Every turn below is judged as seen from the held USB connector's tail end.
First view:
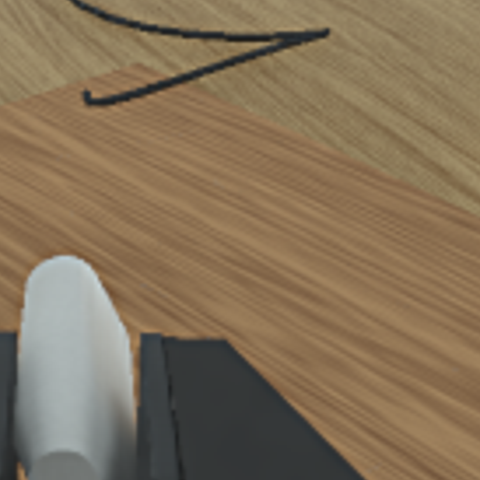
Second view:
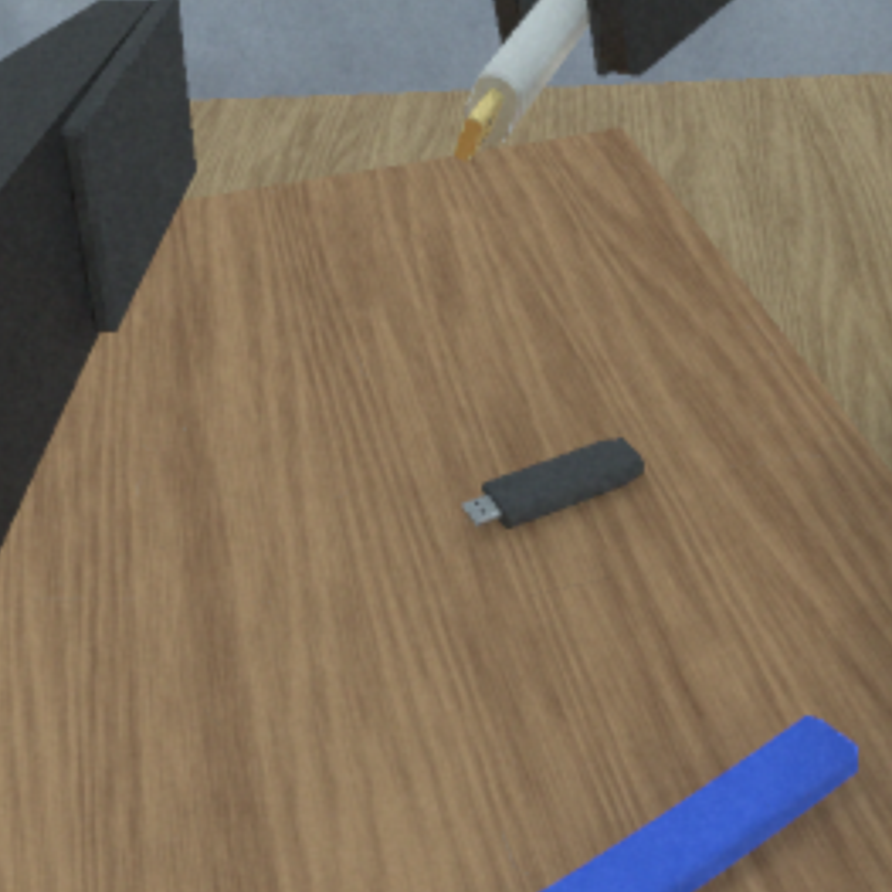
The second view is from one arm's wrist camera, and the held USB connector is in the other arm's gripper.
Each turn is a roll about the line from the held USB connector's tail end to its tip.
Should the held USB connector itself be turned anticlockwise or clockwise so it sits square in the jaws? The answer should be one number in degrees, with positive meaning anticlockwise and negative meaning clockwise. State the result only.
-27

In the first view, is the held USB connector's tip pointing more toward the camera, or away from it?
away

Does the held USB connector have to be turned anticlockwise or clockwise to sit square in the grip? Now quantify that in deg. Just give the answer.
27° clockwise
